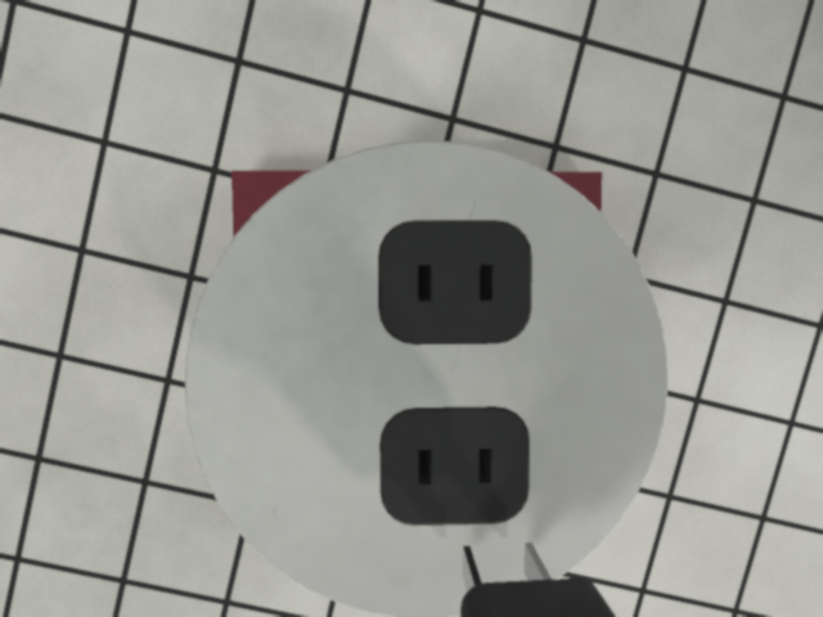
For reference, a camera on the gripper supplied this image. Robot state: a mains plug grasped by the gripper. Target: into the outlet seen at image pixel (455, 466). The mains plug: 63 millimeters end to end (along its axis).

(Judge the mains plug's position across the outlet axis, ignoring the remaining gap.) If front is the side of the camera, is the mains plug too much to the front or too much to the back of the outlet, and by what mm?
Too much to the back, 18.9 mm.
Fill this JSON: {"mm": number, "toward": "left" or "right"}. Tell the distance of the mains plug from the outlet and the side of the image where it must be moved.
{"mm": 1.9, "toward": "left"}
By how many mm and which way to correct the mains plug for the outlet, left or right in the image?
1.9 mm left
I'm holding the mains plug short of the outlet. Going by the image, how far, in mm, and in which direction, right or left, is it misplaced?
1.9 mm, right
